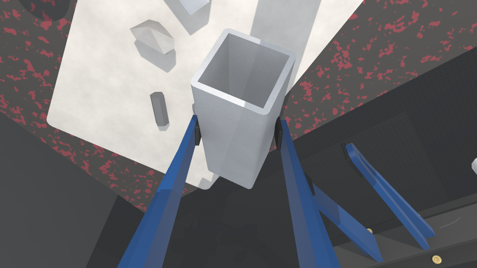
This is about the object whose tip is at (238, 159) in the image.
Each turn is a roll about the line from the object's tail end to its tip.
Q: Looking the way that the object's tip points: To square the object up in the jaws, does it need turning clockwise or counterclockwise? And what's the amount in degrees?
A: 22 deg counterclockwise

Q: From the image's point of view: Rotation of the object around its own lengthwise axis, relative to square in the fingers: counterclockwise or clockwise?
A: clockwise

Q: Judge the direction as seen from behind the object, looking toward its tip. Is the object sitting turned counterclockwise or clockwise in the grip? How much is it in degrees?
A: 22 deg clockwise
